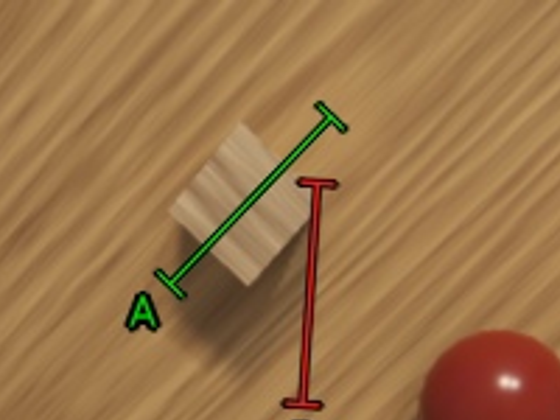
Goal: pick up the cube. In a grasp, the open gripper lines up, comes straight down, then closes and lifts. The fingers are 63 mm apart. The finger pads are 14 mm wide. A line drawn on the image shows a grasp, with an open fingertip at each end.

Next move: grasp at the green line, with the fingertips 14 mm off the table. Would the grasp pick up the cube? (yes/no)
yes
